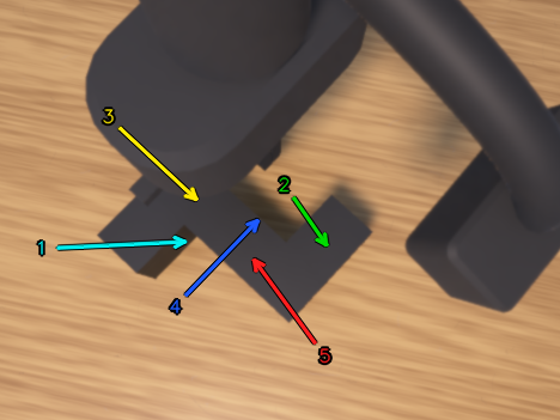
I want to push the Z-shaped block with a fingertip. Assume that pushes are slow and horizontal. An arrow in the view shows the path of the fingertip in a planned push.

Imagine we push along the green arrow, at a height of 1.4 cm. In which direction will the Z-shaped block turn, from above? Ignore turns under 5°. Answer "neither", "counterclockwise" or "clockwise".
clockwise

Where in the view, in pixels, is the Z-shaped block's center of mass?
(238, 239)

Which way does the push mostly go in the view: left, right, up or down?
down

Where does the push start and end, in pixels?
From (294, 198) to (326, 244)
